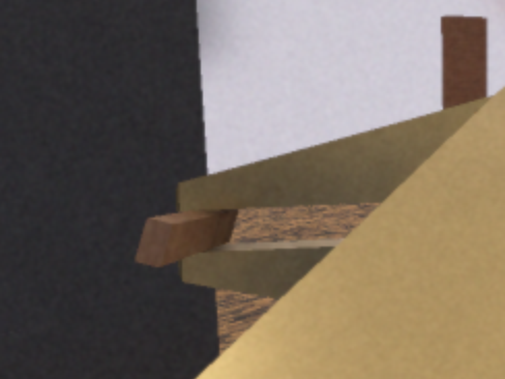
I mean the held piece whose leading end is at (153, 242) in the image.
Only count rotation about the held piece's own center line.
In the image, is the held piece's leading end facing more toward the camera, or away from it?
toward

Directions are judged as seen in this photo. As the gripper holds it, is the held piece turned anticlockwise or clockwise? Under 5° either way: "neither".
clockwise
